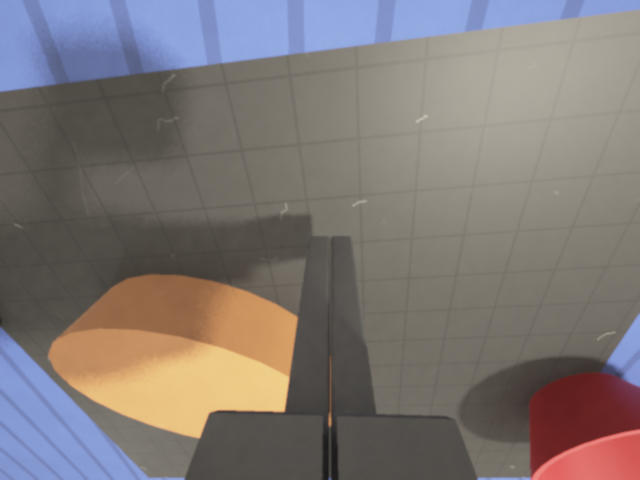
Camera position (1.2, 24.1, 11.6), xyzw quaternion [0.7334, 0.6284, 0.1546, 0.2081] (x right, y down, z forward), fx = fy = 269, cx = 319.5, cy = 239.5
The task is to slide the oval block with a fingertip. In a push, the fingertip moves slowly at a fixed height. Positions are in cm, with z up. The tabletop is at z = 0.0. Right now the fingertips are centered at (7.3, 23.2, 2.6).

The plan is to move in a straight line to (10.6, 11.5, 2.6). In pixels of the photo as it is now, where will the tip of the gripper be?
(113, 338)

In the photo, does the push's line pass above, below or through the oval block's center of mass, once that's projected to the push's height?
Above it

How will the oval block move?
It slides, and turns counterclockwise by about 30° (seen from above).

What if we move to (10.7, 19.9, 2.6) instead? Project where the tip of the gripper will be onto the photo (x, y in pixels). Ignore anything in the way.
(272, 325)
